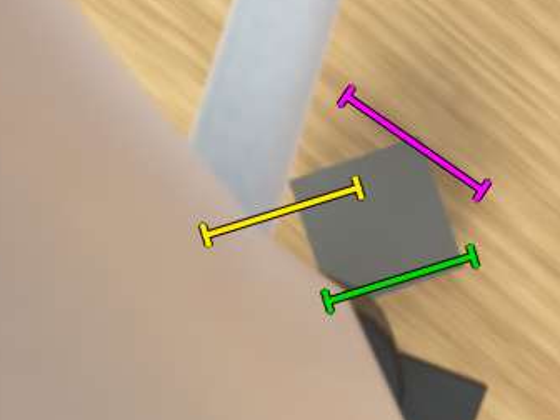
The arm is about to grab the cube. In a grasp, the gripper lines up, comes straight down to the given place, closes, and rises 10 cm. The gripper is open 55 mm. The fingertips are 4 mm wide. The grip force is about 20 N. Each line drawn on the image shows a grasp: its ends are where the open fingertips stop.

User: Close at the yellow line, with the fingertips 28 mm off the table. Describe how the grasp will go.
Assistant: A finger hits the cube on the way in.
